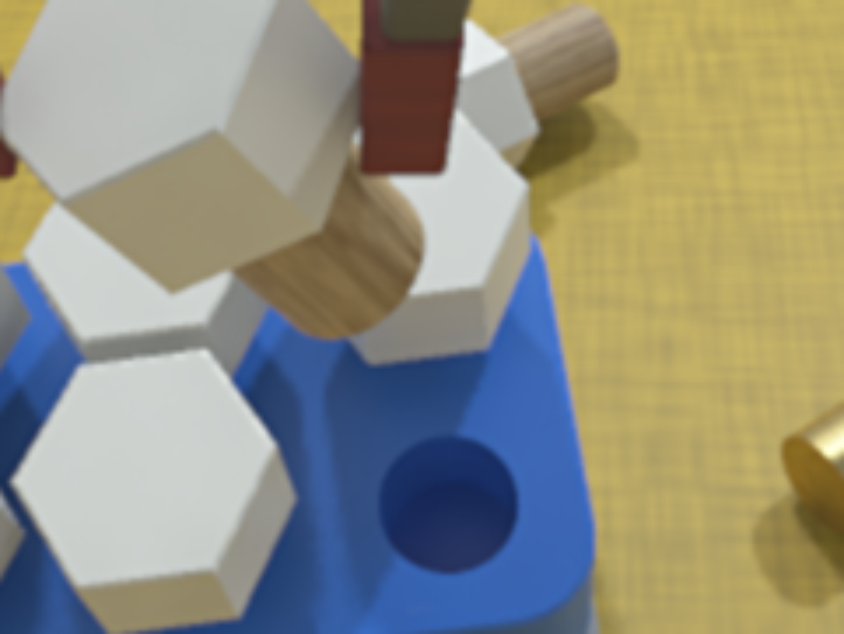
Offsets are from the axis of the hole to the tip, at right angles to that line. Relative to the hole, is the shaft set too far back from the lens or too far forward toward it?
Too far back from the lens, 9.5 mm.
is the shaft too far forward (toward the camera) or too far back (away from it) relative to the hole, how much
too far back, 9.5 mm
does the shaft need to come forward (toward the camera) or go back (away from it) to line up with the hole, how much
forward, 9.5 mm
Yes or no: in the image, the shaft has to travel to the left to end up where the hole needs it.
No
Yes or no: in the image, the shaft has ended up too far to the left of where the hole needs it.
Yes
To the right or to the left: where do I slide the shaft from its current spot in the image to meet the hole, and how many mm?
To the right, 6.0 mm
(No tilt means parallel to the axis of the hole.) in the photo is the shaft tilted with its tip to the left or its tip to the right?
right
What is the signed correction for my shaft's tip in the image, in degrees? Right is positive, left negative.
-21°
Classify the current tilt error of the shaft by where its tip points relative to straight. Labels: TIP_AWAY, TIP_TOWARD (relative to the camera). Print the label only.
TIP_TOWARD
